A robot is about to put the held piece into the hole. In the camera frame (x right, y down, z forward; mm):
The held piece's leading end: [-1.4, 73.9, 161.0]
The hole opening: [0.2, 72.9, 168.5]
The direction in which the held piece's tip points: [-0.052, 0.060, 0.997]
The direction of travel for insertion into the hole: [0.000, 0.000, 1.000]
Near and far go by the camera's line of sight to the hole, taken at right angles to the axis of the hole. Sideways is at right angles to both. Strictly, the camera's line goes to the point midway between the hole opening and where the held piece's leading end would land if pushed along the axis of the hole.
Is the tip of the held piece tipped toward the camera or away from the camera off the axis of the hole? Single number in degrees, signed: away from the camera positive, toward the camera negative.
+3
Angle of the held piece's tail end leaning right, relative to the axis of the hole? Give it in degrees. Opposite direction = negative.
+3
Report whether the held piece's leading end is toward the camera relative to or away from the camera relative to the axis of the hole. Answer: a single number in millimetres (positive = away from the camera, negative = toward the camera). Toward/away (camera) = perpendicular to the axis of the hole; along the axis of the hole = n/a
+1.0
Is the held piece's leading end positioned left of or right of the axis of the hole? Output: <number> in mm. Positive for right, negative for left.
-1.7
